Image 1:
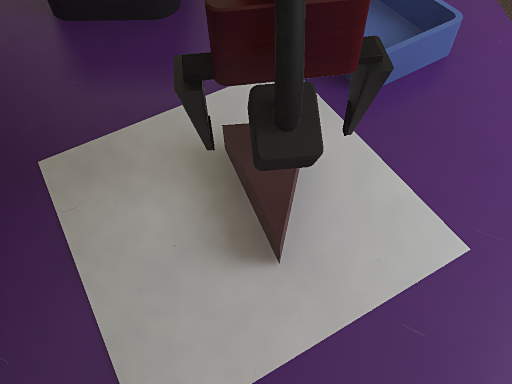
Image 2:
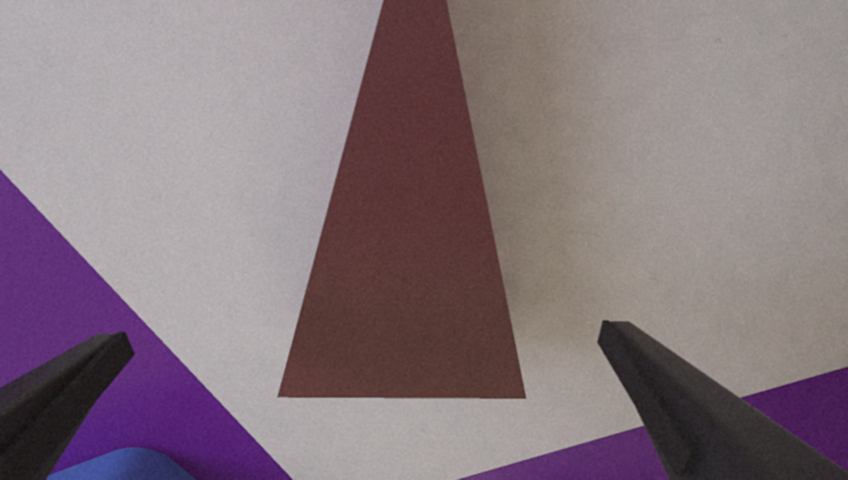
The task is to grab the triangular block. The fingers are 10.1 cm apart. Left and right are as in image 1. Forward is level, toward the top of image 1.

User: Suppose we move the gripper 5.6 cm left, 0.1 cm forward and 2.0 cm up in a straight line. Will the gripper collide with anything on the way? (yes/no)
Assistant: no
